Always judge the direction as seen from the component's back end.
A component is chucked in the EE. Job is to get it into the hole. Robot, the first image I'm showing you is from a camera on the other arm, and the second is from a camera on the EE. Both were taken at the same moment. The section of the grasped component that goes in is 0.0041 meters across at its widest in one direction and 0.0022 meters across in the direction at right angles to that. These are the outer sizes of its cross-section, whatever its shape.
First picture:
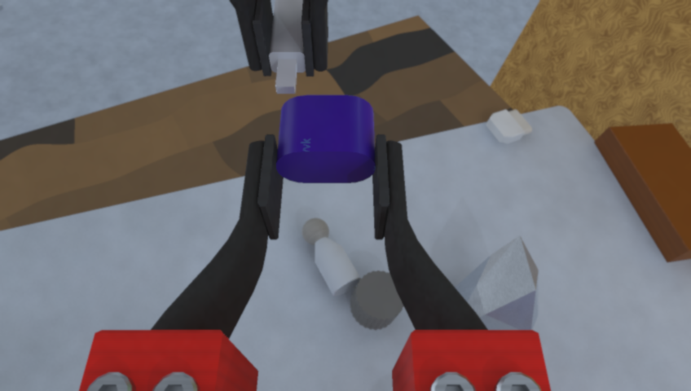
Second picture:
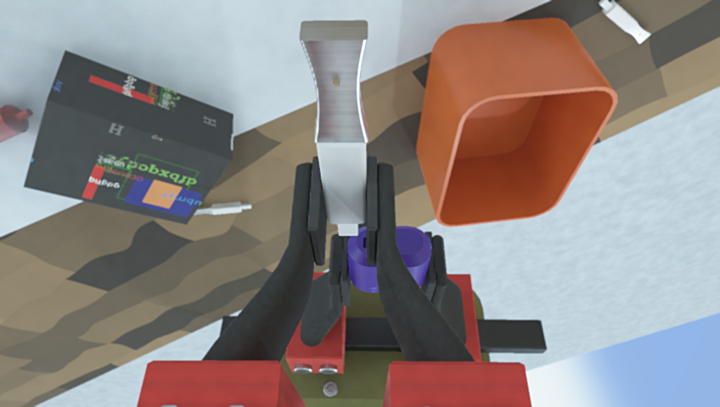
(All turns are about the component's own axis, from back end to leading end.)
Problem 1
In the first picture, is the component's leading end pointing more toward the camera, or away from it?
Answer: toward

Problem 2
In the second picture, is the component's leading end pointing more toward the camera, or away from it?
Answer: away
